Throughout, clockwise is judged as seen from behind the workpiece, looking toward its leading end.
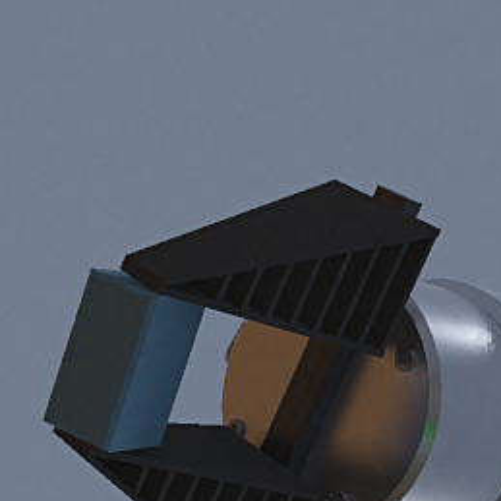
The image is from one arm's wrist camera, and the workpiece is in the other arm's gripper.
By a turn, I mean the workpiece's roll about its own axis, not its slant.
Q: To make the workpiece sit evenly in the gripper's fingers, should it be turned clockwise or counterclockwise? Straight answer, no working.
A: Counterclockwise
